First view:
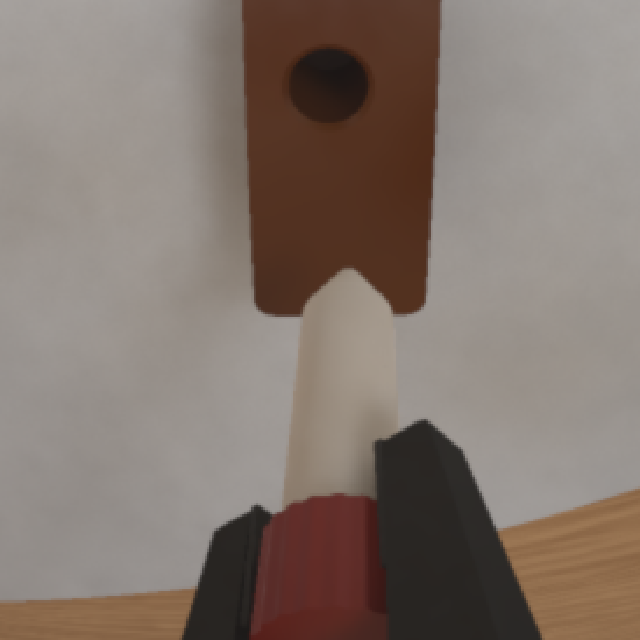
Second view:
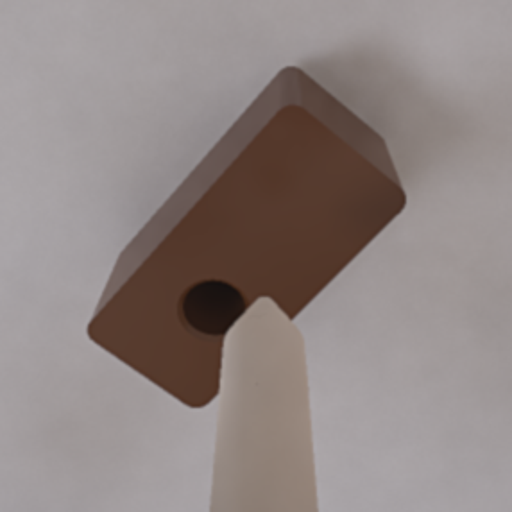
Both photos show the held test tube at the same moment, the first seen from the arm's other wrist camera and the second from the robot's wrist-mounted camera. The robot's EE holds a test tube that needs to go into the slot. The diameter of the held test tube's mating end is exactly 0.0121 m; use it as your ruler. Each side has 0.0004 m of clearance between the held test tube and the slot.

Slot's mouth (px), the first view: [328, 88]
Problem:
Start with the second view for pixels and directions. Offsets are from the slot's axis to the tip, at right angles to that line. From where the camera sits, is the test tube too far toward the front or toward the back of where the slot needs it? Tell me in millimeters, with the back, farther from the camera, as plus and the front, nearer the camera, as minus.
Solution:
-18.1 mm
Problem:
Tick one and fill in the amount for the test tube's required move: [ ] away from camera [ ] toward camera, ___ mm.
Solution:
Away from camera, 18.1 mm
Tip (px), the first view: [348, 277]
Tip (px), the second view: [264, 304]
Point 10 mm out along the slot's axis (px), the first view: [328, 112]
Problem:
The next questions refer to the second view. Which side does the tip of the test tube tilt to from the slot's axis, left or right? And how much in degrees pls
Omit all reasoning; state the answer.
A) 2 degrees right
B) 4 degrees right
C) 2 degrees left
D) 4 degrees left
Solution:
C
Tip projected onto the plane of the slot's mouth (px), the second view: [267, 235]
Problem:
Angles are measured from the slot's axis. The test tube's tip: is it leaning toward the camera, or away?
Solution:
toward
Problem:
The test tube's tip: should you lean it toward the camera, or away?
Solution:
away
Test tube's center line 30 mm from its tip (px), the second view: [264, 448]
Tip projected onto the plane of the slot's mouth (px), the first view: [344, 199]
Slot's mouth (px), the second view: [213, 311]
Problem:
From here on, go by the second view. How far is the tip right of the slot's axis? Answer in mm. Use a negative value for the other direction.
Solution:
8.9
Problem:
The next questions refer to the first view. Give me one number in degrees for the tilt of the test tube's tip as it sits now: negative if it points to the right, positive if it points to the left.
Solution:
-2°
